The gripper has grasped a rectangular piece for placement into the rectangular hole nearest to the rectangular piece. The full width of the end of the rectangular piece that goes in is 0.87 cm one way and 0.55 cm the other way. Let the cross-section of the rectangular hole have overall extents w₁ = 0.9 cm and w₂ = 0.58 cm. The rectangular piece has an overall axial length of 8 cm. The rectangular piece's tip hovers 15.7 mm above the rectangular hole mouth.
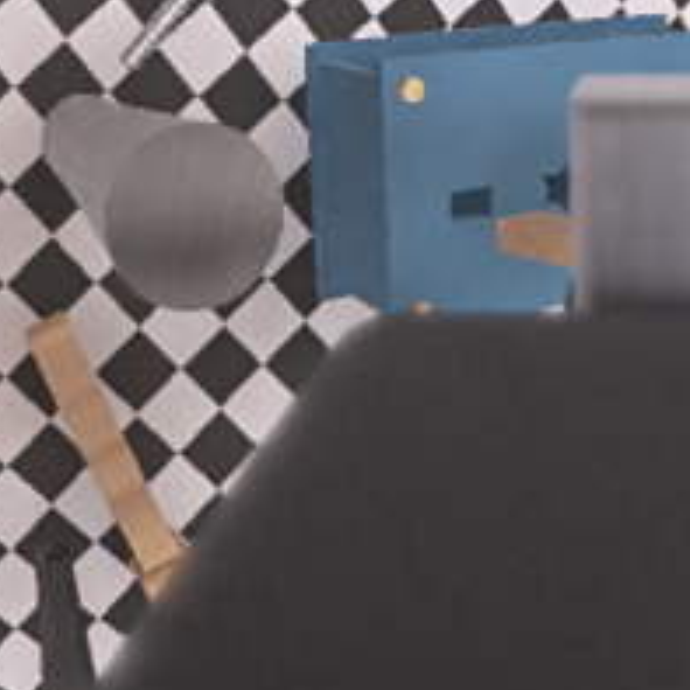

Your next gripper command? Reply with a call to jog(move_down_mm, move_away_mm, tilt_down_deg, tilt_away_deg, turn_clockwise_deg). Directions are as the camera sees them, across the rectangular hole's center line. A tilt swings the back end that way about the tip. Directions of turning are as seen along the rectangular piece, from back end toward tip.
jog(-1.3, -0.6, 6, 3, 1)

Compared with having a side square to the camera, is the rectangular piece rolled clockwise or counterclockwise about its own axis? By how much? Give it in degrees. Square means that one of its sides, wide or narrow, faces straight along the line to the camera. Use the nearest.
counterclockwise, 20°

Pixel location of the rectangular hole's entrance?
(471, 204)

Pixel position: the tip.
(517, 230)

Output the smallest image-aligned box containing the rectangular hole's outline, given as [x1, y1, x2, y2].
[450, 185, 492, 223]

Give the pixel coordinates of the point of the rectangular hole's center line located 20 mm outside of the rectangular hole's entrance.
(531, 228)

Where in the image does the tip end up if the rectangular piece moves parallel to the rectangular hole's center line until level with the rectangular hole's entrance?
(471, 212)

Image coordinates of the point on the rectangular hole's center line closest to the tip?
(517, 222)
